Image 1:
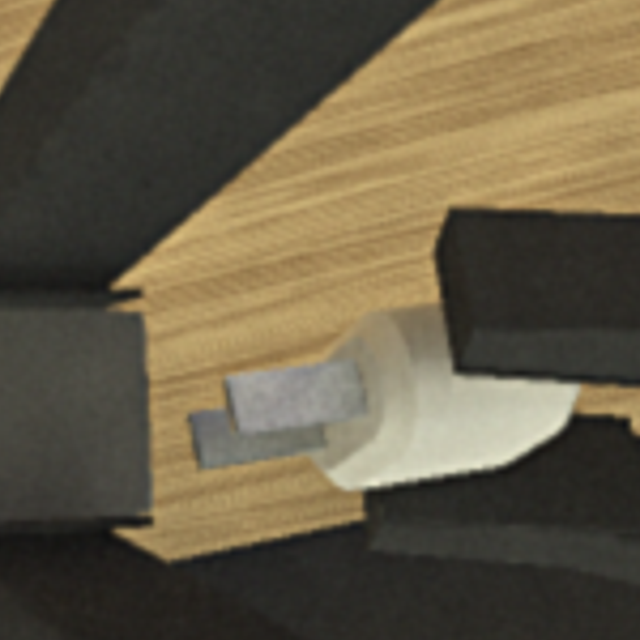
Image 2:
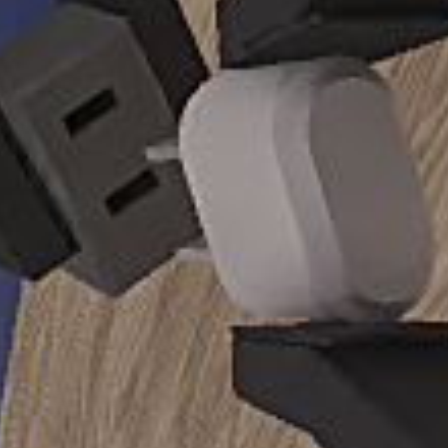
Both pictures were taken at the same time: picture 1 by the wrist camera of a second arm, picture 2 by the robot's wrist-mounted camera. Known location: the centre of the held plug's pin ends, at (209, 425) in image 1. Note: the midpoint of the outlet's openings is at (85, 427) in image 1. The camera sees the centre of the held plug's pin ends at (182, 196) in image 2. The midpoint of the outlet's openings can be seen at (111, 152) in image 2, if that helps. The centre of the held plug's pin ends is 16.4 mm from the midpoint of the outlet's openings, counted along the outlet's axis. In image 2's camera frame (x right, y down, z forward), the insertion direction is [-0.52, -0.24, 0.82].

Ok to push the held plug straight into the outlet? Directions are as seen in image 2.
Not yet. Swing the held plug's rear end 12° toward the bottom of the picture and 6° to the far side, pivoting on its tip. Twist it 15° counterclockwise, as seen from its rear end. Move the held plug 0.14 cm toward the top of the picture and 0.21 cm to the near side. Then push it straight in.
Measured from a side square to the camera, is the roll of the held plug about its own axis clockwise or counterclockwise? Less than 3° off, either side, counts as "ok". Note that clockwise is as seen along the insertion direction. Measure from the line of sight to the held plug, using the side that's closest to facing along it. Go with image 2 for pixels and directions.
counterclockwise
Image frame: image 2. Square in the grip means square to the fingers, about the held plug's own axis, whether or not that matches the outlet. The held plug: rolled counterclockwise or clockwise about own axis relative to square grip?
counterclockwise
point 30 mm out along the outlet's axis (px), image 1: (325, 422)
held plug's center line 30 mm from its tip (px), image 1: (454, 389)
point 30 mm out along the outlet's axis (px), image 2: (231, 204)
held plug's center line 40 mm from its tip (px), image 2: (371, 191)
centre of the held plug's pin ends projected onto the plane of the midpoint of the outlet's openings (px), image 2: (120, 168)
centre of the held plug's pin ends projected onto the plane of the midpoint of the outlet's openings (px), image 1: (73, 428)
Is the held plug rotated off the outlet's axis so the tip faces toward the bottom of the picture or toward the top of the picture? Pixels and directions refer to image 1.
down
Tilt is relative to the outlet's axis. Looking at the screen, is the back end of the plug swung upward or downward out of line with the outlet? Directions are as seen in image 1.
upward
